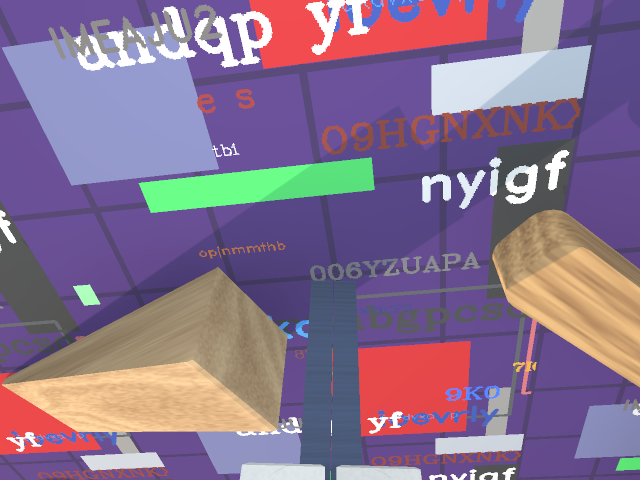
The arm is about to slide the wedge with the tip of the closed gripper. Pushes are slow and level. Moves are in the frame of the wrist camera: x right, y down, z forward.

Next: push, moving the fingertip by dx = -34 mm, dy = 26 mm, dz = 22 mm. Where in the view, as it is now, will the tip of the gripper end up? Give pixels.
[230, 372]

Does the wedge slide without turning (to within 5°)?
No.
